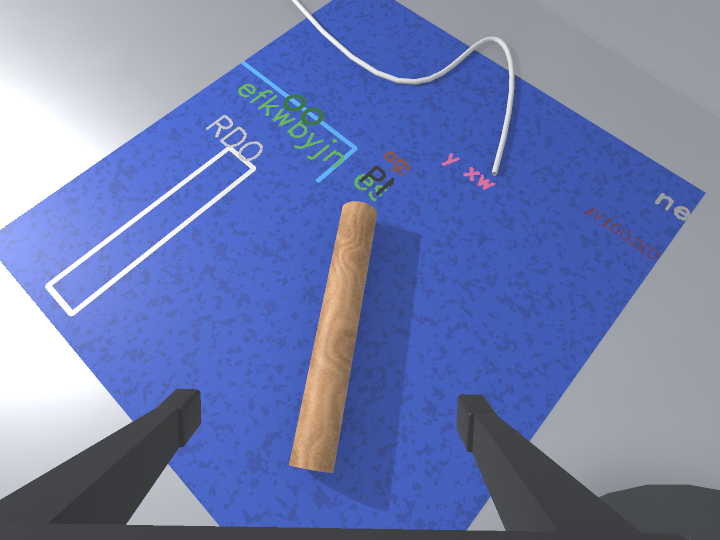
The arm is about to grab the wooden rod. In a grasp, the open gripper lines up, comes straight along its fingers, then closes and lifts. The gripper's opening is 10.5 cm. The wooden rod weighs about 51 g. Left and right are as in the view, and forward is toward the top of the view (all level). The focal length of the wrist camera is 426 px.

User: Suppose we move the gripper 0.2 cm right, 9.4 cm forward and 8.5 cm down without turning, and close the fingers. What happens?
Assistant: It's held firmly, and lifts cleanly.

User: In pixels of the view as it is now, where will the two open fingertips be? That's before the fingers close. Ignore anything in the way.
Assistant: (265, 274) and (419, 277)

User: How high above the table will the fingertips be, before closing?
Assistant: 0.8 cm

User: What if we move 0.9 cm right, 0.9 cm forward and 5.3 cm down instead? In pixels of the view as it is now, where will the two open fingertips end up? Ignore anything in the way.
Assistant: (254, 400) and (450, 403)

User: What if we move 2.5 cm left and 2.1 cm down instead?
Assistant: (161, 411) and (392, 416)

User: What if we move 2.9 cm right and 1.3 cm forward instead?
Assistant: (275, 374) and (522, 379)

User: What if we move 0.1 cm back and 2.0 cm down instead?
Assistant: (215, 413) and (446, 417)

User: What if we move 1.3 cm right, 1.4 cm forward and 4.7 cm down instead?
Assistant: (258, 388) and (458, 392)

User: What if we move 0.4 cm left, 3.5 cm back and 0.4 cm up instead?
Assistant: (172, 505) and (455, 510)

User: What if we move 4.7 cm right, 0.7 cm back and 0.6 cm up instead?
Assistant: (314, 425) and (580, 430)
